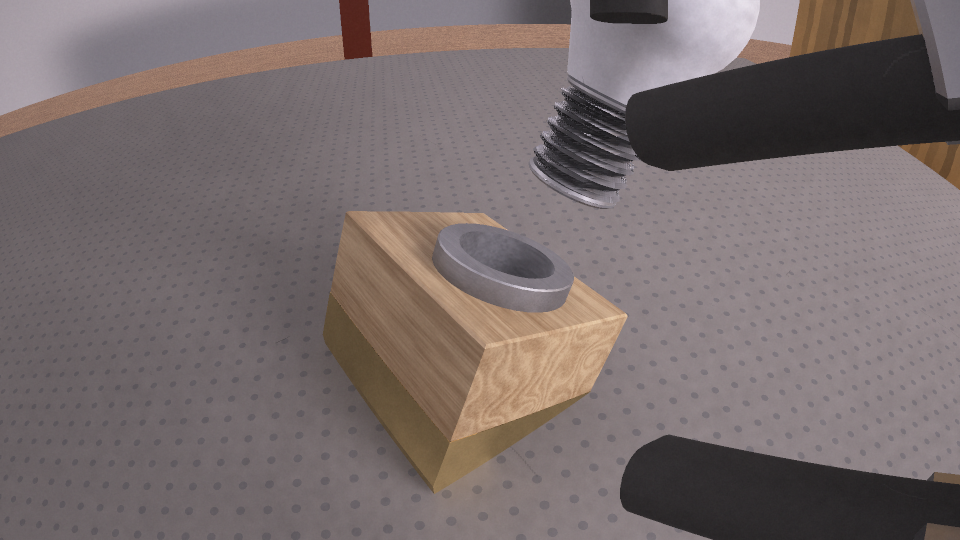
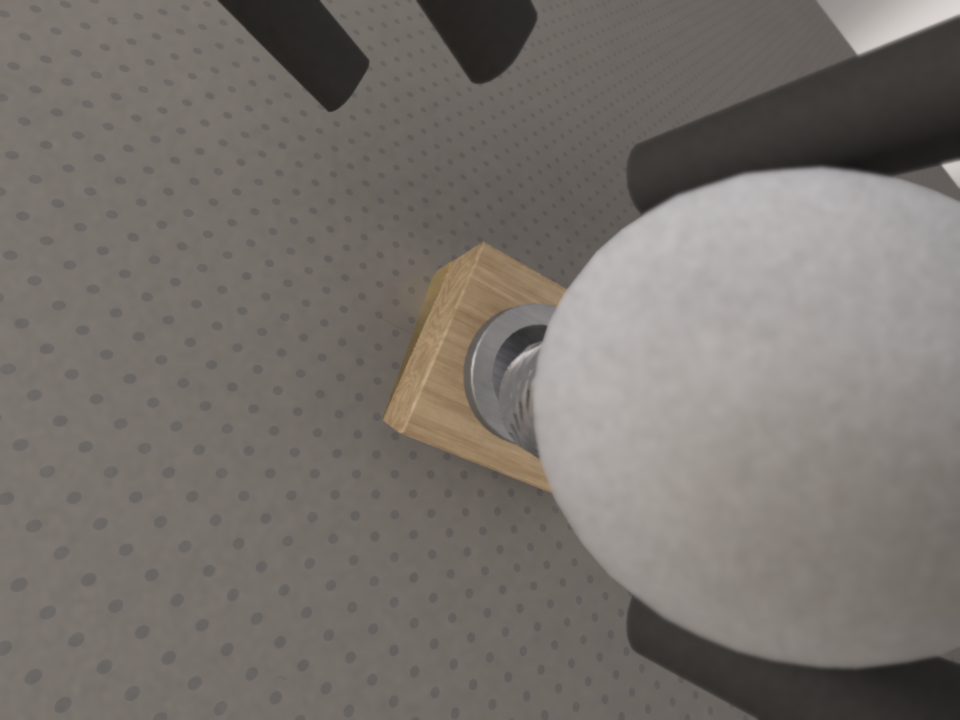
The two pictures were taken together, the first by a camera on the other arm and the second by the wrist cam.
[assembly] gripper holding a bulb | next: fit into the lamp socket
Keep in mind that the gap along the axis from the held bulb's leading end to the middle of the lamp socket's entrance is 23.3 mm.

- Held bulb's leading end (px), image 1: (571, 184)
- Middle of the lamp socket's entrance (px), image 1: (507, 253)
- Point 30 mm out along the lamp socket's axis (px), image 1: (544, 148)
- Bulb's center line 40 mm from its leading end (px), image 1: (639, 44)
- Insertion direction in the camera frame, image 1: [-0.29, 0.87, 0.40]
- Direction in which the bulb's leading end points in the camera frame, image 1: [-0.36, 0.79, 0.49]
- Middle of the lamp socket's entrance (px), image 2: (539, 375)
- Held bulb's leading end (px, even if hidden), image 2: (553, 399)
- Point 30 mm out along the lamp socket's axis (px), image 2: (607, 379)
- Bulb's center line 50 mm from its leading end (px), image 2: (722, 404)
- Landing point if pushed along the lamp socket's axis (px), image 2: (509, 393)
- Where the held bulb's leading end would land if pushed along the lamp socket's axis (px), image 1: (542, 263)

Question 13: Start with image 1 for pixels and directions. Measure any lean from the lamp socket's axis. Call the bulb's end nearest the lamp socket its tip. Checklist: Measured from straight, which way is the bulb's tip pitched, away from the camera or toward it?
The tip is pitched 6° away from the camera.

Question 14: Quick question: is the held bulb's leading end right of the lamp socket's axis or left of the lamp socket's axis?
Right

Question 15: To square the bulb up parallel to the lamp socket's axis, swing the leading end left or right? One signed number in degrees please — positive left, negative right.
-6

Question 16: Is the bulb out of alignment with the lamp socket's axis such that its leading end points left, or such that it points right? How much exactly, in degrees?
Left, 6°

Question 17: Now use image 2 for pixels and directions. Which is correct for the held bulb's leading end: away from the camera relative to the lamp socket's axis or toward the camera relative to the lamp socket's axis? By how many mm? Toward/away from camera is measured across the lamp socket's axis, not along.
Toward, 8.3 mm

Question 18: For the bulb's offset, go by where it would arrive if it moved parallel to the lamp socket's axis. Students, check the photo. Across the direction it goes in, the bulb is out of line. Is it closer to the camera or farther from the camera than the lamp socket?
Closer

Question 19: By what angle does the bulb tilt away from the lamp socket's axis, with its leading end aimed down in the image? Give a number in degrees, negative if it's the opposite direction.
3

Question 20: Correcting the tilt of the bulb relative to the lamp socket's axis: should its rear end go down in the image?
Yes
